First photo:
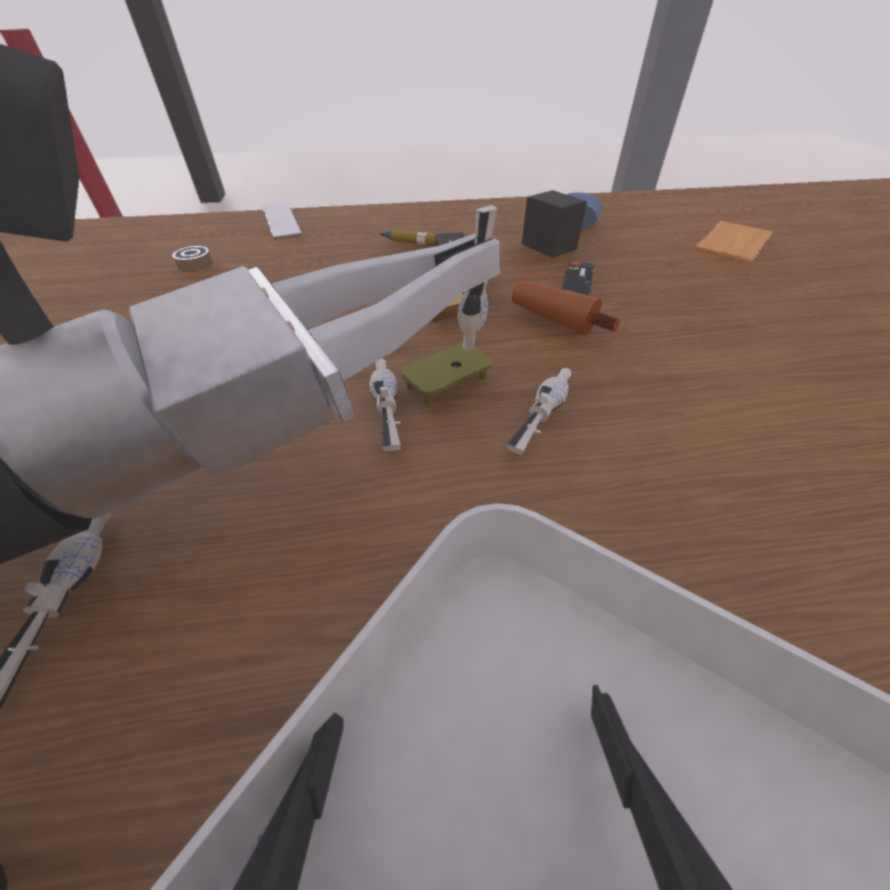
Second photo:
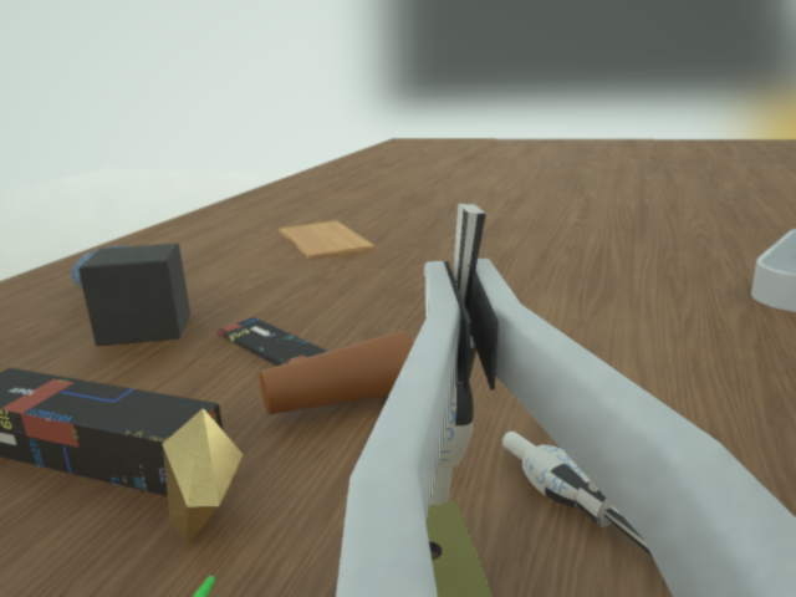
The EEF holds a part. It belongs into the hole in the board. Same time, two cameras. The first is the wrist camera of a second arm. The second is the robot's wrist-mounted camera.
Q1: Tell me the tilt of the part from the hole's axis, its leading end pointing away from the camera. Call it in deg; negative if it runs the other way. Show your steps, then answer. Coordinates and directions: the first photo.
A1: Leading end at x=468, y=347
50 mm back along its center line: x=478, y=269
If it were straight, that would be at x=471, y=265
The difference has a component of 3.9 px closer to the camera
At about 0.81 px/mm, that's 3.9 / 0.81 = 4.8 mm
Its top leans asin(4.8 / 50) = 6° that way, so its leading end points farther from the camera
Answer: 6

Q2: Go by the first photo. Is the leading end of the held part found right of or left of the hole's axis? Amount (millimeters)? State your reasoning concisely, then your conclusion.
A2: Leading end at x=468, y=347, hole at x=456, y=364
Gap along the axis ≈ 12.1 mm
Pushed straight in, it lands at x=467, y=363
Its miss has a component of 11.3 px right
Scale that way ≈ 1.59 px/mm
Offset = 11.3 / 1.59 = 7.1 mm
Answer: 7.1 mm right

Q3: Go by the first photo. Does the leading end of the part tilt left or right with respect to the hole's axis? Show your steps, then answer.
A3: Leading end at x=468, y=347
50 mm back along its center line: x=478, y=269
If it were straight, that would be at x=471, y=265
The difference has a component of 7.2 px right
At about 1.92 px/mm, that's 7.2 / 1.92 = 3.8 mm
Its top leans asin(3.8 / 50) = 4° that way, so its leading end points left
Answer: Left

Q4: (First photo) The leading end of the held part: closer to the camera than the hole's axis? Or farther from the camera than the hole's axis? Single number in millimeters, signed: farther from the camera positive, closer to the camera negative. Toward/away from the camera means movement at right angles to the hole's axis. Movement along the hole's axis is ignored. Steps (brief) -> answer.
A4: The first photo: leading end at x=468, y=347, hole at x=456, y=364
The second photo: leading end at x=436, y=497, hole at x=428, y=550
Let g be the gap along the axis, d the offset away from the first photo's camera, and s the offset to the right in the first photo
s ≈ 7.1 mm
In the first photo it looks 10.6 mm out along the axis: 0.82 g + 0.57 d - 0.01 s = 10.6
In the second photo it looks 2.4 mm across the axis (right is positive): -0.87 d + 0.49 s = 2.4
Solving: g = 12.2 mm, d = 1.2 mm
Answer: 1.2
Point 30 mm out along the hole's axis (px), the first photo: x=456, y=321
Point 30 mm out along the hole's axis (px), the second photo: x=426, y=456
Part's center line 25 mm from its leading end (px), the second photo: x=446, y=417
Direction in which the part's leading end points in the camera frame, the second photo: [-0.08, 0.94, 0.34]
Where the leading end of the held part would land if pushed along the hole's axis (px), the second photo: x=436, y=533
